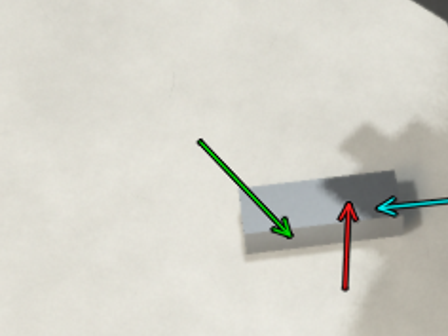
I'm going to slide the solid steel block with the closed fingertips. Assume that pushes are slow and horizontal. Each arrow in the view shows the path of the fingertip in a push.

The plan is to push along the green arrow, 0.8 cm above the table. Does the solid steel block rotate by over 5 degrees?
Yes.
